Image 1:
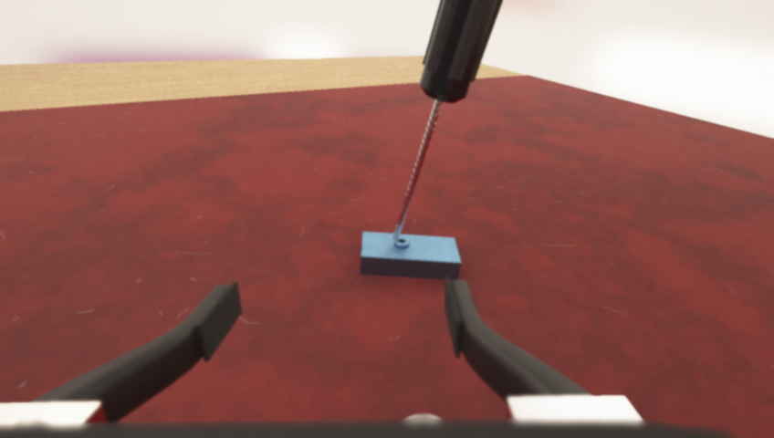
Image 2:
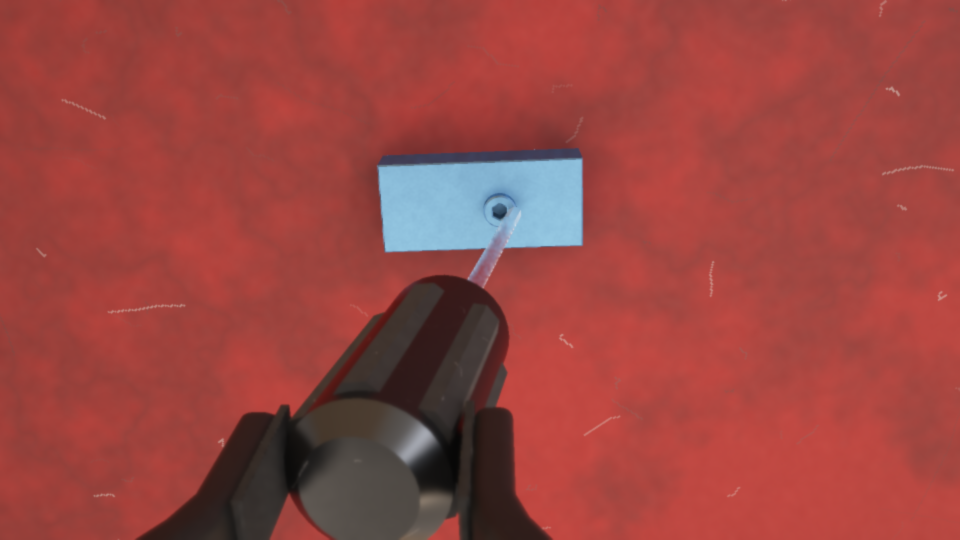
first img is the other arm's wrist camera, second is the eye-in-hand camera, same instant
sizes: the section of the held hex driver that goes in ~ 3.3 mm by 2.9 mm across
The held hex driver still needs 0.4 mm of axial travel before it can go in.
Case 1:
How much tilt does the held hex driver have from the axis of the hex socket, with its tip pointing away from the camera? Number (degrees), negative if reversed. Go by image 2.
2

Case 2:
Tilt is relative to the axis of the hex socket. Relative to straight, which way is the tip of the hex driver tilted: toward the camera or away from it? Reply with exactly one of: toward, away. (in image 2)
away

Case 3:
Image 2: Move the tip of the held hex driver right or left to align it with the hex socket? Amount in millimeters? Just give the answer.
4 mm left

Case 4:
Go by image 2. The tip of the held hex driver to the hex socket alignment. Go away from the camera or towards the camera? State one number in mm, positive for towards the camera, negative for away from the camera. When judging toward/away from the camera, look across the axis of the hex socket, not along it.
0

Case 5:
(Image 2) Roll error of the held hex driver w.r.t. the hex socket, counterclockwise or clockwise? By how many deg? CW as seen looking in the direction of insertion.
0°

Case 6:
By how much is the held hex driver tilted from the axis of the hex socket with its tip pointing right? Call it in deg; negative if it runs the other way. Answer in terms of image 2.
9
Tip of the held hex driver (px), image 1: x=395, y=239
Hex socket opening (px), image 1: x=402, y=240
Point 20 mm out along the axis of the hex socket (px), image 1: x=406, y=206
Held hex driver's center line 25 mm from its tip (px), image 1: x=408, y=197
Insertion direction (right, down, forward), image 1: [-0.09, 0.86, 0.51]
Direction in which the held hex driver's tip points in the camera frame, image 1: [-0.24, 0.82, 0.52]
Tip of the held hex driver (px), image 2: x=514, y=212
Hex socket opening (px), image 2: x=499, y=211
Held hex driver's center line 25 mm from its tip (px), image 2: x=498, y=242
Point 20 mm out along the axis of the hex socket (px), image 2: x=500, y=237
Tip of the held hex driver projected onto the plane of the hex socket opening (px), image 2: x=514, y=212
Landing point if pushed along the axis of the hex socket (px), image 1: x=394, y=239

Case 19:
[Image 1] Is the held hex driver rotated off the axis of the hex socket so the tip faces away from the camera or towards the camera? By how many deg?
1° away

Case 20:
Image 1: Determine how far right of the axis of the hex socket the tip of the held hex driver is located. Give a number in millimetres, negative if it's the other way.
-4

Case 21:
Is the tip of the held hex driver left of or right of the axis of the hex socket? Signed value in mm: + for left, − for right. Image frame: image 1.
4
